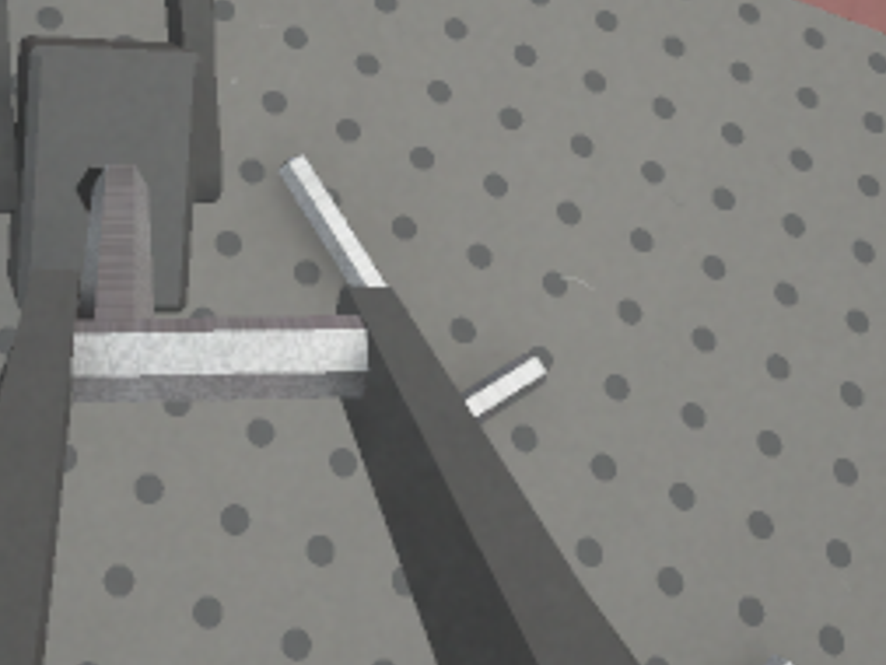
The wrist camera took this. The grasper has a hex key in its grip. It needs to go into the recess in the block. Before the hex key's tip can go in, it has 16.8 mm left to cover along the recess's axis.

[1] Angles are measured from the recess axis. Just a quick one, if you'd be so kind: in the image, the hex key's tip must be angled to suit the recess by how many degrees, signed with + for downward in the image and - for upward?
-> +4°

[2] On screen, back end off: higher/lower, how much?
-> Lower, 4°

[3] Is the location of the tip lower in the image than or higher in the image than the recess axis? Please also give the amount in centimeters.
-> higher, 0.35 cm

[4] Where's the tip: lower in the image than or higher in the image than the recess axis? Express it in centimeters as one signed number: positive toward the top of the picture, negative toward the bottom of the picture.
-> 0.35

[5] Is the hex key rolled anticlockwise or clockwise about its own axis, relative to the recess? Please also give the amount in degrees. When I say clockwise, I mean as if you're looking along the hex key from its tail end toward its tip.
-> anticlockwise, 4°
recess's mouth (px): (100, 189)
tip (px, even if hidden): (120, 186)
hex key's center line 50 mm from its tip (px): (116, 299)
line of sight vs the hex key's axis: 14°
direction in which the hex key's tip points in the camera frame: [-0.06, -0.17, 0.98]
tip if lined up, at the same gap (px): (117, 210)
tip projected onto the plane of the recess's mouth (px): (103, 167)
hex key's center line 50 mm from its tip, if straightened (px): (191, 268)
